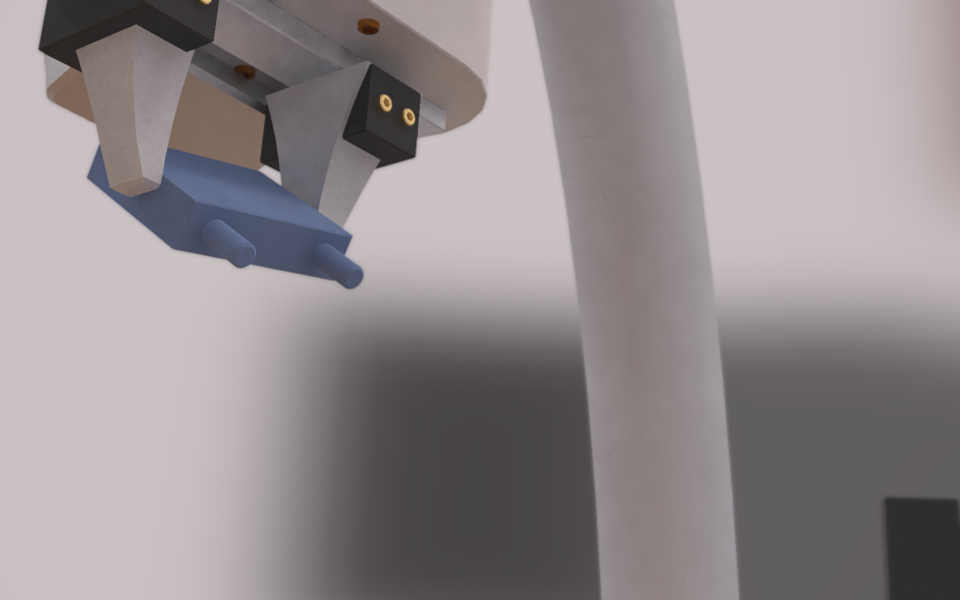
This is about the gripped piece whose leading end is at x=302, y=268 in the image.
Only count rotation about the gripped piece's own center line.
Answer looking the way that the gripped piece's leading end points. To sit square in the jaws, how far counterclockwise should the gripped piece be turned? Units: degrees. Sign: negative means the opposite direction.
10
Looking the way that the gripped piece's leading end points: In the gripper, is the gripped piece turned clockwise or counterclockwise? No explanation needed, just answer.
Clockwise
